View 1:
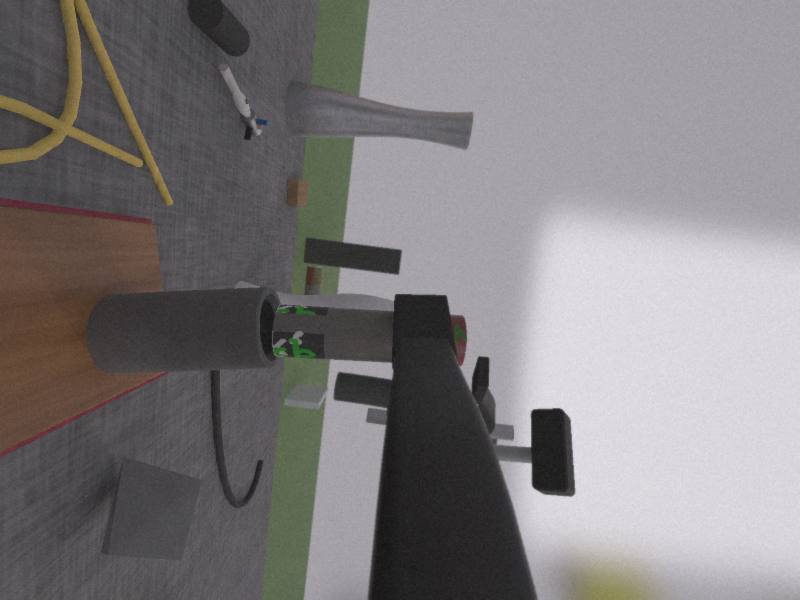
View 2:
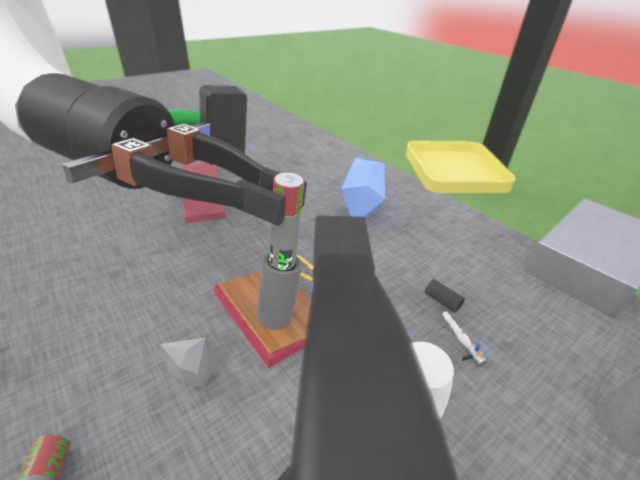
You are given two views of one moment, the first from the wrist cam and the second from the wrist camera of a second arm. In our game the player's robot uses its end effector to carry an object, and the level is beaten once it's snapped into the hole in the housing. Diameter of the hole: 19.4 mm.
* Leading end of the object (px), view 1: [278, 330]
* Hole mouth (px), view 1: [272, 327]
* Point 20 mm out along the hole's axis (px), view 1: [329, 324]
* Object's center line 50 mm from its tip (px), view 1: [420, 338]
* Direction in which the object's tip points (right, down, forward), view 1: [-1.00, -0.06, -0.05]
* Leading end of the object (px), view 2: [282, 261]
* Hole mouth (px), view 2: [282, 261]
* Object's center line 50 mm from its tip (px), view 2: [287, 200]
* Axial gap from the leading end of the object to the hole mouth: 1.6 mm
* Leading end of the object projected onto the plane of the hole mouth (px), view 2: [282, 262]
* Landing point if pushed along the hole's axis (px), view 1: [273, 330]

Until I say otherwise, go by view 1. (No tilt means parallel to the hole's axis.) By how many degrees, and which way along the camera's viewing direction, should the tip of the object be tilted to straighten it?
4° away from the camera
